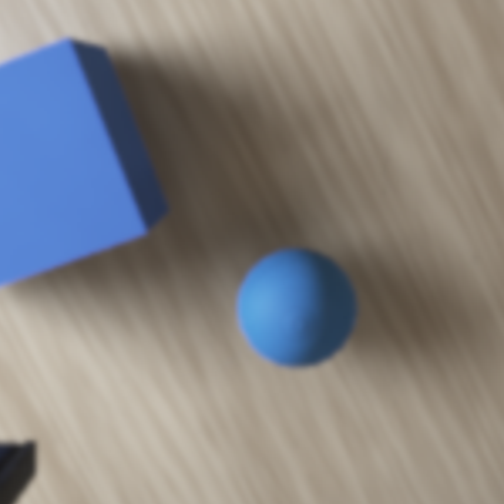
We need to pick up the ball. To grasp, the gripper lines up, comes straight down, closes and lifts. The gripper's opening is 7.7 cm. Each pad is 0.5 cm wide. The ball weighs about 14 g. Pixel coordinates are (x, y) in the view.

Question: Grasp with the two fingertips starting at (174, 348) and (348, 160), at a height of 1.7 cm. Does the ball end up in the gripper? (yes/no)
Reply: no
